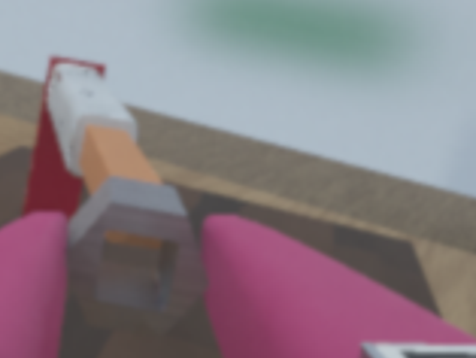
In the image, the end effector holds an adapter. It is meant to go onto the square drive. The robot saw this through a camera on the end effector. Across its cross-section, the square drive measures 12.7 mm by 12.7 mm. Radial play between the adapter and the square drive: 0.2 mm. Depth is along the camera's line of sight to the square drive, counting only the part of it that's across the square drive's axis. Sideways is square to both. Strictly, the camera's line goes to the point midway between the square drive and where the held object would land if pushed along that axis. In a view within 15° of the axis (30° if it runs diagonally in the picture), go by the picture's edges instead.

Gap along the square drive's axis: 12 mm
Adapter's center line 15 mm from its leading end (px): (133, 253)
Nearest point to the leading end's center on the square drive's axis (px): (148, 236)
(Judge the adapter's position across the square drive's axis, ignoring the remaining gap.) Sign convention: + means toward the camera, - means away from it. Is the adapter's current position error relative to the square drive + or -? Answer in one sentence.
The error is +.
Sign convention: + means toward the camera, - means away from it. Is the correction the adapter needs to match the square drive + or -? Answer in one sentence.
The correction is -.
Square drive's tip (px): (139, 218)
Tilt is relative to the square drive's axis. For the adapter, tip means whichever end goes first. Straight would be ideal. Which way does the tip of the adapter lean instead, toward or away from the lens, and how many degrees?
Away from the lens, 8°
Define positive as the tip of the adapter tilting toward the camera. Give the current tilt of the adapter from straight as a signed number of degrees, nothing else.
-8
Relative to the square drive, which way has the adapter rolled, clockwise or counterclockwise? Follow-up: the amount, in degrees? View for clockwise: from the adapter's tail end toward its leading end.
0 degrees
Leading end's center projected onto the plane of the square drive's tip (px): (123, 216)
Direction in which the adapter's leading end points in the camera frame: [0.07, -0.23, 0.97]
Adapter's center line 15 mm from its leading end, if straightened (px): (142, 259)
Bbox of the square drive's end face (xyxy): [105, 186, 173, 249]
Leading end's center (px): (131, 234)
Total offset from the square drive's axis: 4 mm
